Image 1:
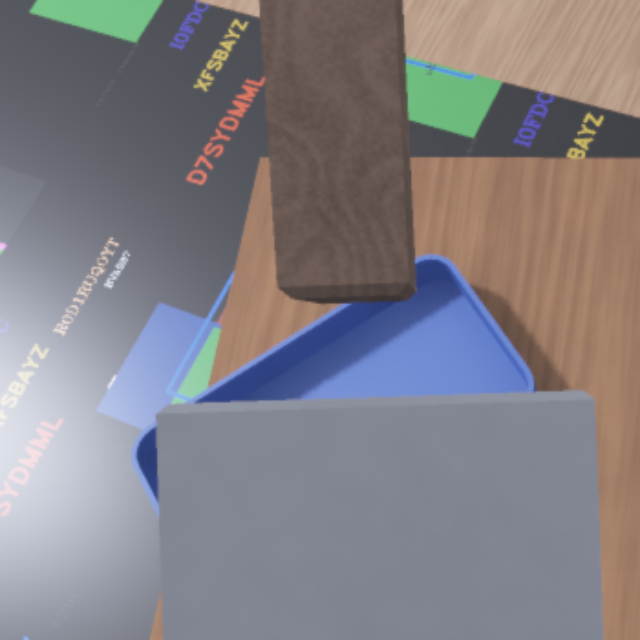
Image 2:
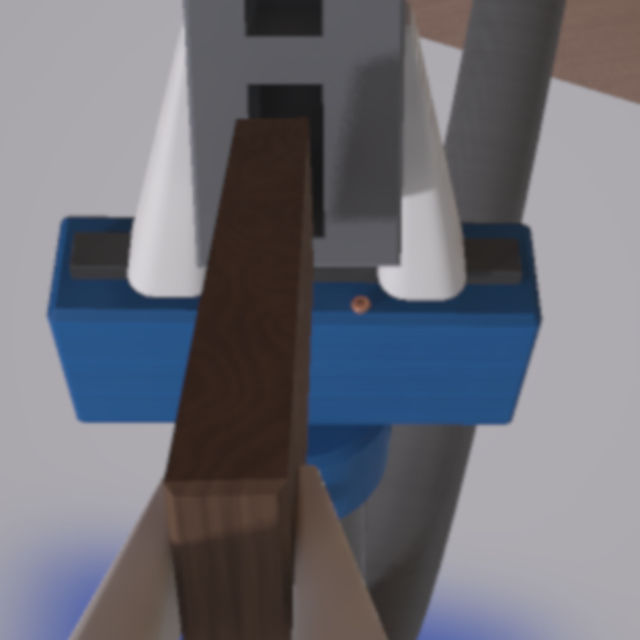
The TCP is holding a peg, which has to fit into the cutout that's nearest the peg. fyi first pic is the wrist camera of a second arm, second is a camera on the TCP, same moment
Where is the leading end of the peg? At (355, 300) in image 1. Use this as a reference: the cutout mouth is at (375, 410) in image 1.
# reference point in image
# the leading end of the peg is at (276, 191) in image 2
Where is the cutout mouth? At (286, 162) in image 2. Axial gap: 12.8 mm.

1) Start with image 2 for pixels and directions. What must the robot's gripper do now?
Tilt the peg's tail end 8 degrees nearer to the camera, pivoting on its leading end. Shift the peg 1.3 mm to the right and 2.4 mm nearer to the camera. Then guide it straight in.

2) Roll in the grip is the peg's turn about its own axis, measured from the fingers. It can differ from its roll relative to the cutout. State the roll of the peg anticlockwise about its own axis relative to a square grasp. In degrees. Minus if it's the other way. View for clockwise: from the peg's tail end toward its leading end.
0
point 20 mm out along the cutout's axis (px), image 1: (369, 241)
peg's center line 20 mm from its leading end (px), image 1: (346, 122)
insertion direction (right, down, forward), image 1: [0.04, 1.00, -0.01]
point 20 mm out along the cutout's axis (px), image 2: (283, 190)
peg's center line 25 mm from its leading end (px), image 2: (270, 248)
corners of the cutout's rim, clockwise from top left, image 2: (246, 83), (323, 83), (324, 238), (251, 238)
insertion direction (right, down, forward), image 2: [-0.05, -0.38, 0.92]
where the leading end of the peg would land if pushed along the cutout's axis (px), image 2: (278, 173)
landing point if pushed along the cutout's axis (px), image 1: (359, 409)
